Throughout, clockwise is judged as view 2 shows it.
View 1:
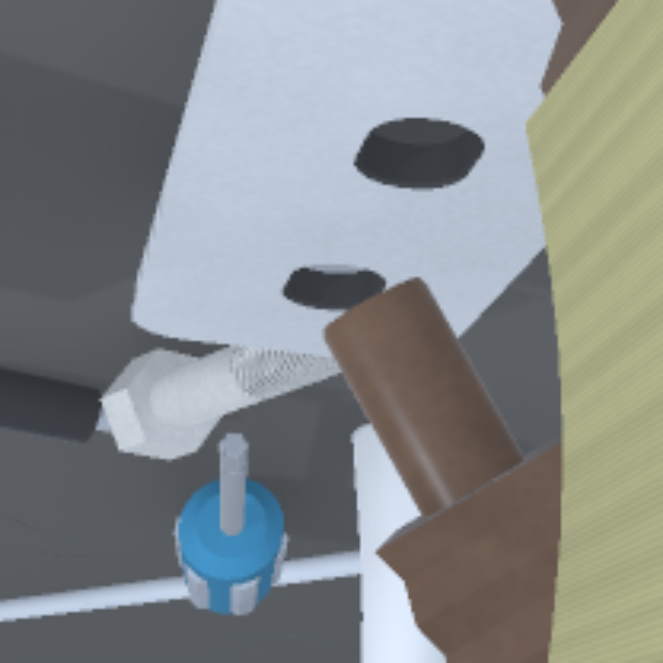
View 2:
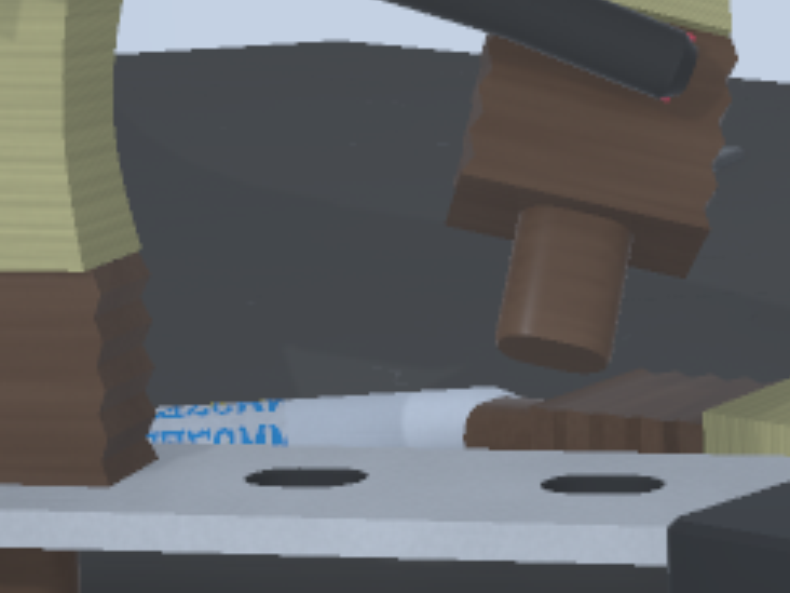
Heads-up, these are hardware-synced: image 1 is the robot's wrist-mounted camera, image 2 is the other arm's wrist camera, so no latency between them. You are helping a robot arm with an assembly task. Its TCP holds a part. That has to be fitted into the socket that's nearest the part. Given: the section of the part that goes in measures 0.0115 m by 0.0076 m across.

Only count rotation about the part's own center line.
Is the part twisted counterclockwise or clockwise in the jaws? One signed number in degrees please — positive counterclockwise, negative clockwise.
7.2
